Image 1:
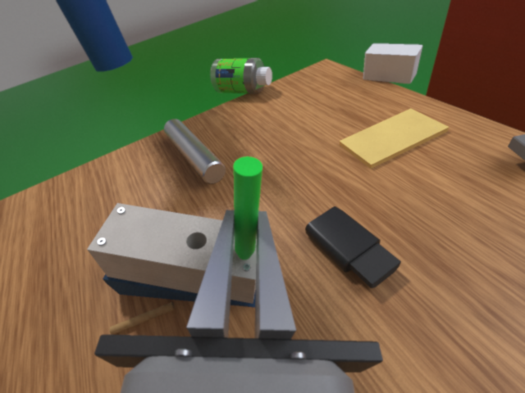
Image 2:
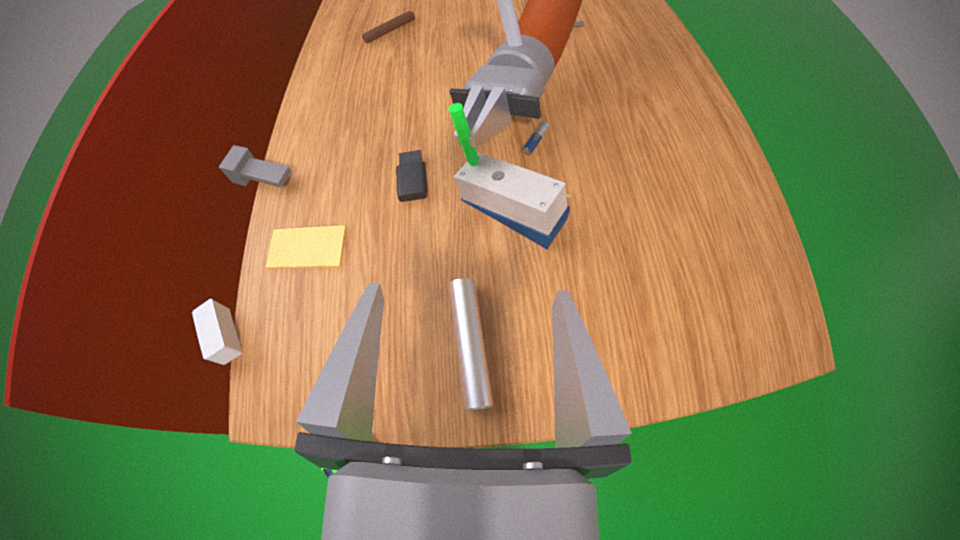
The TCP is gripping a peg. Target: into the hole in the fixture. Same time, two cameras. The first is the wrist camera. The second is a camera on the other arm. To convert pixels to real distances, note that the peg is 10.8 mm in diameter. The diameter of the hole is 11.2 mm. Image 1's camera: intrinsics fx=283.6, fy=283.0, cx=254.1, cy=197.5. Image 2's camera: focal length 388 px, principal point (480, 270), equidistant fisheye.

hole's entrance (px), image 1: (196, 240)
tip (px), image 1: (244, 254)
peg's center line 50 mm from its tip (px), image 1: (247, 190)
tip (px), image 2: (474, 163)
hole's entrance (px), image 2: (498, 175)
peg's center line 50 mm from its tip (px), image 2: (459, 120)
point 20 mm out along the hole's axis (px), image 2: (493, 159)
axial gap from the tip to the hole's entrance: 0.2 mm
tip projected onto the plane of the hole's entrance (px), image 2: (474, 163)
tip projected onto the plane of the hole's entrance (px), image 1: (244, 254)

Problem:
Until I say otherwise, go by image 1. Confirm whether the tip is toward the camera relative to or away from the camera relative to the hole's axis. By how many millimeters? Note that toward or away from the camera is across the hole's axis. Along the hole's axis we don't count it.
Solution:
toward, 11.8 mm

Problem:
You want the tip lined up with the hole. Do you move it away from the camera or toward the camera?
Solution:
away
